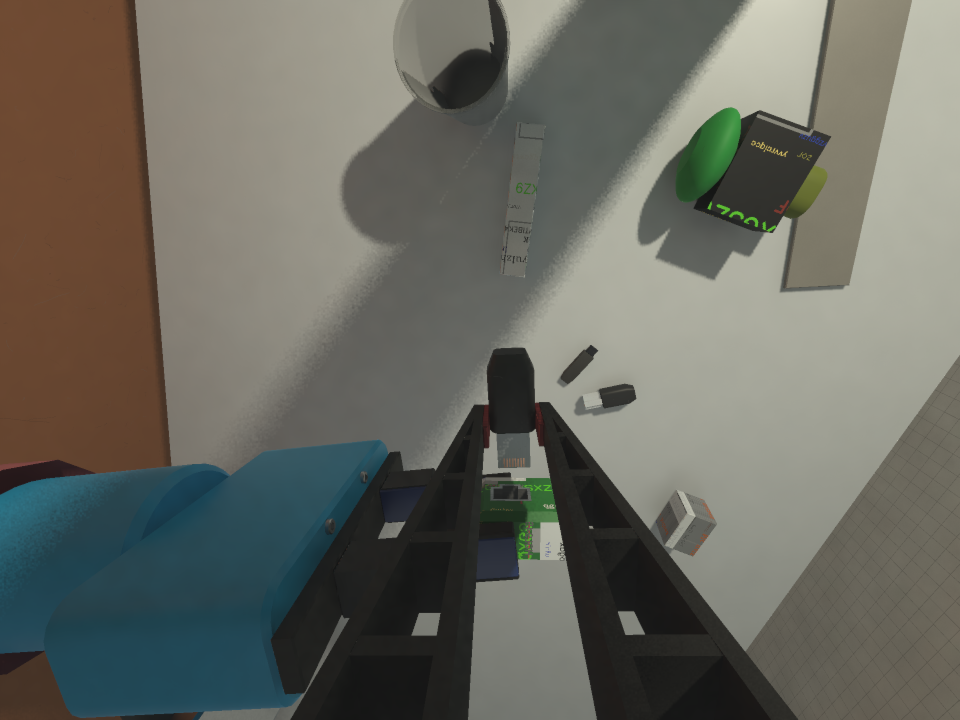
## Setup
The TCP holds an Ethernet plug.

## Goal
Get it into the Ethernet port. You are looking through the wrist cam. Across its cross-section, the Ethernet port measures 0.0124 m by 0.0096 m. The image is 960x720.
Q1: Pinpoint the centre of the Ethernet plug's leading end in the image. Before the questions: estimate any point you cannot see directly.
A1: (514, 463)
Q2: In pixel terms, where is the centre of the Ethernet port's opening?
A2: (510, 493)
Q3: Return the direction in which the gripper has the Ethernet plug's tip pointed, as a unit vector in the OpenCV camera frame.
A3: [0.06, 0.96, 0.29]
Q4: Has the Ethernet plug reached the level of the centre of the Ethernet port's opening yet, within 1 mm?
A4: no
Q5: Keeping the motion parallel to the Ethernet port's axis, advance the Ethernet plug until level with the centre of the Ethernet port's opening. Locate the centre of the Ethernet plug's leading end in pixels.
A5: (513, 488)
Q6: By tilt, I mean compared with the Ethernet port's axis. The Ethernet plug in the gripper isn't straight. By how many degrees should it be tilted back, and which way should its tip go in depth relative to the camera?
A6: 6°, tip toward the camera
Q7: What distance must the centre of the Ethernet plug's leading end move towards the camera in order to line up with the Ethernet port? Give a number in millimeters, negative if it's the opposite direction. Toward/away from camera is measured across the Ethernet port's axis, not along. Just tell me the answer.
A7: +4.1
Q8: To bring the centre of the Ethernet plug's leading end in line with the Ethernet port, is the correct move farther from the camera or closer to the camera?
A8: closer
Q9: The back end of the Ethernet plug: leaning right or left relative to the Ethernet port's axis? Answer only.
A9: left
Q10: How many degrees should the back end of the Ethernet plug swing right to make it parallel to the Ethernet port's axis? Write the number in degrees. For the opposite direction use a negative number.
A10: +2
